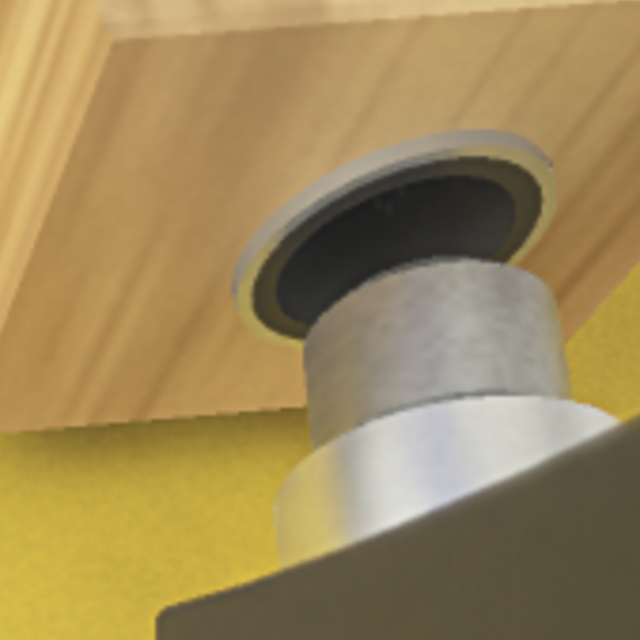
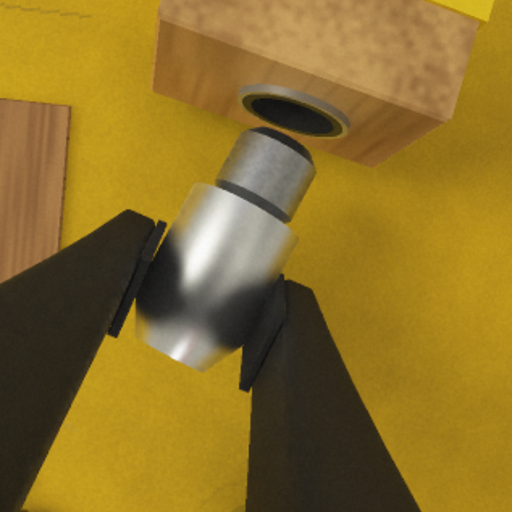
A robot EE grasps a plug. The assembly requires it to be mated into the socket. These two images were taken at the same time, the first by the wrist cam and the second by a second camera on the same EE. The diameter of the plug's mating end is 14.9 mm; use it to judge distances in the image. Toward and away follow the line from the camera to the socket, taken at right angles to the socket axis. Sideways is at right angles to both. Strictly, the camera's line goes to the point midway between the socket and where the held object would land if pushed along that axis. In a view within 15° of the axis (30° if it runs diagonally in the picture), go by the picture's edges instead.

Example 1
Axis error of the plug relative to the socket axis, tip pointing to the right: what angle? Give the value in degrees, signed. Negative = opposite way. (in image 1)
+9

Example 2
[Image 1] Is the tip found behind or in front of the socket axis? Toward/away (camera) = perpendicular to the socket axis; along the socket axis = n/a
in front

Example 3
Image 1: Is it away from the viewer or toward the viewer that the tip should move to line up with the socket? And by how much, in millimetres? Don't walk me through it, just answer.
away, 1 mm
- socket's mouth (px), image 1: (392, 255)
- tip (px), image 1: (421, 308)
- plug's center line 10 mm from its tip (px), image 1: (440, 436)
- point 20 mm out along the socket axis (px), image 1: (491, 506)
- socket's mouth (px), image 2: (292, 116)
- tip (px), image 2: (284, 142)
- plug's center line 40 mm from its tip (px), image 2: (173, 346)
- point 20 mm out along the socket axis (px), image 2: (259, 223)
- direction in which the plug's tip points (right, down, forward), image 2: [0.46, -0.88, 0.11]
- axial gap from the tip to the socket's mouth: 5 mm
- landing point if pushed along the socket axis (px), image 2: (292, 114)
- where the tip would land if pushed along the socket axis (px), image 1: (397, 246)

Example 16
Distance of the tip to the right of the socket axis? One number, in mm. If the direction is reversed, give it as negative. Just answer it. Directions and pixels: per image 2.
0
